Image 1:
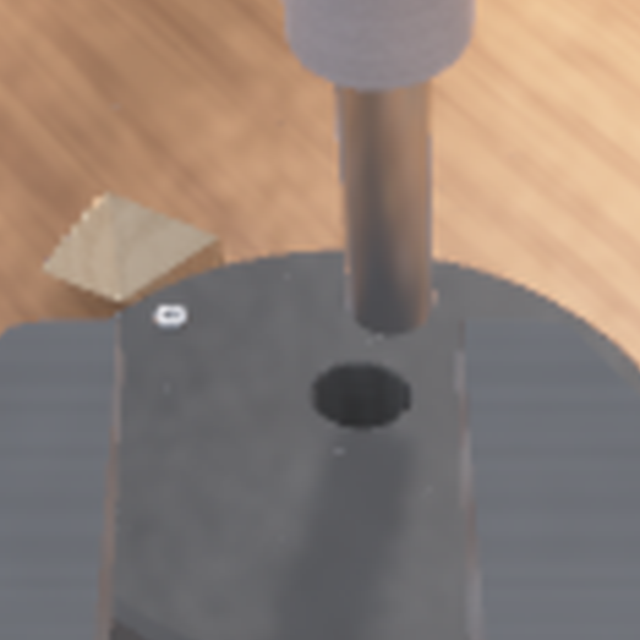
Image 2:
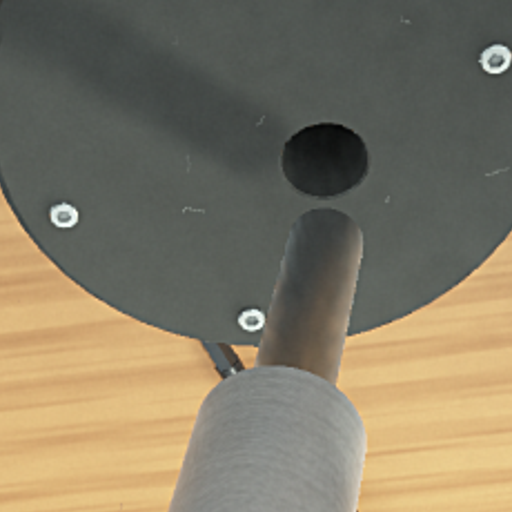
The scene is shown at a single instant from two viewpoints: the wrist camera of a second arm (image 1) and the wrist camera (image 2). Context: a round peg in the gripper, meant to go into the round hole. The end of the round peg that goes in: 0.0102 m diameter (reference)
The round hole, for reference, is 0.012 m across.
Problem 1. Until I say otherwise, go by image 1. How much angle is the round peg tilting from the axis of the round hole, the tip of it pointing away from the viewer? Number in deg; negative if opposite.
11.7
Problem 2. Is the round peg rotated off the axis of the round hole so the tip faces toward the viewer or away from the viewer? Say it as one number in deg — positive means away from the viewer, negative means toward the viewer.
11.7
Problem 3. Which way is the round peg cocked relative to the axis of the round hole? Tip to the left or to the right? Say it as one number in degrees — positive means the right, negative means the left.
3.6
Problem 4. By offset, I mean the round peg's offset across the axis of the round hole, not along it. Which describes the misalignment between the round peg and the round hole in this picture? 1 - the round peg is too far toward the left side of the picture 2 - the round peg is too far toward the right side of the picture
2
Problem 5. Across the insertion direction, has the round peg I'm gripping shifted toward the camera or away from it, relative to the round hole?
It has shifted away from the camera.
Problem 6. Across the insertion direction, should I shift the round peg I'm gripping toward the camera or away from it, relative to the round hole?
I should shift it toward the camera.
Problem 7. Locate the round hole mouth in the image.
[360, 394]
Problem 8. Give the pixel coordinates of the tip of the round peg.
[390, 306]
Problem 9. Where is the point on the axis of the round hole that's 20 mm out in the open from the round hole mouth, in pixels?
[367, 263]
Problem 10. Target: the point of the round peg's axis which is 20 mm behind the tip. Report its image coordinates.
[386, 190]
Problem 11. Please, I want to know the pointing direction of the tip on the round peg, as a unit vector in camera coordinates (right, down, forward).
[0.06, 0.60, 0.80]
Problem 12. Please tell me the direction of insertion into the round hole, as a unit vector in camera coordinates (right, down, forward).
[-0.02, 0.75, 0.66]
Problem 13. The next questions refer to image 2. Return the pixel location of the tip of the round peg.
[326, 239]
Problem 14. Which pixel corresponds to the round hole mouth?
[324, 162]
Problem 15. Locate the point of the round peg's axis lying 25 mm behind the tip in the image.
[303, 340]
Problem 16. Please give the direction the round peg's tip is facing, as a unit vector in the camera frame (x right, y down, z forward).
[0.15, -0.67, 0.73]
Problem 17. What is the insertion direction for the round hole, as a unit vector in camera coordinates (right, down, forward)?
[0.00, -0.78, 0.63]
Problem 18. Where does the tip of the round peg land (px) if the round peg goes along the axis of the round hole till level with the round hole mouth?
[323, 182]
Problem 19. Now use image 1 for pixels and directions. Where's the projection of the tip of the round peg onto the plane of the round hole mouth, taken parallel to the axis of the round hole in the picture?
[386, 387]
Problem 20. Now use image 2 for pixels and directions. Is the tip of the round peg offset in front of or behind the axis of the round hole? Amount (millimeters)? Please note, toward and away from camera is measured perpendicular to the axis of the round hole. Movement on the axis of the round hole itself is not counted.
3.4 mm behind
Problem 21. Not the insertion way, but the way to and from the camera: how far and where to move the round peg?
3.4 mm closer to the camera
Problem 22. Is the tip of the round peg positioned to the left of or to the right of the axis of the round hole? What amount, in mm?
0.3 mm left
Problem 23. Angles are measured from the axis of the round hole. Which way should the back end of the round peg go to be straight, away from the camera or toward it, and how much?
Away from the camera, 9.2 degrees.
